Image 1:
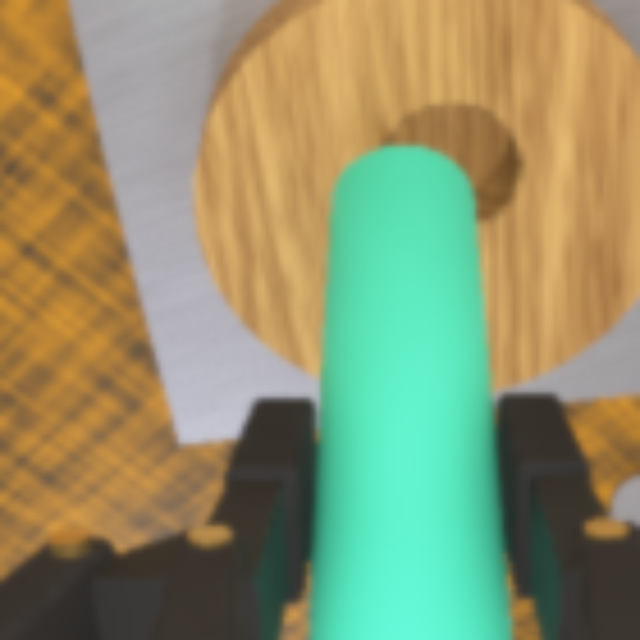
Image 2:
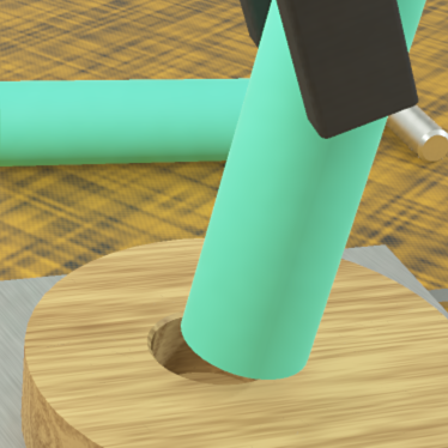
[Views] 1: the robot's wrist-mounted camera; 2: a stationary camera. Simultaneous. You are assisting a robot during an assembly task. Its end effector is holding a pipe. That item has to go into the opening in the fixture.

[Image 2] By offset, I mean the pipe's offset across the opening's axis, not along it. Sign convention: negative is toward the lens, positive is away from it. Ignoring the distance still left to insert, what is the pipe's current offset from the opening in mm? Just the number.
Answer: -8
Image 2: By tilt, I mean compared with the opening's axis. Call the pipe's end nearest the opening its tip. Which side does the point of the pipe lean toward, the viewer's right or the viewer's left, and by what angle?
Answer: The viewer's left, 9°
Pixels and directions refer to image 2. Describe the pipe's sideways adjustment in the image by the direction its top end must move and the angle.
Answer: Left, 9°
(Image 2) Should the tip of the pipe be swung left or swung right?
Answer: It should be swung right.
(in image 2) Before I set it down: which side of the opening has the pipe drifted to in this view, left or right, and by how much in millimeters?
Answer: Right, 6 millimeters
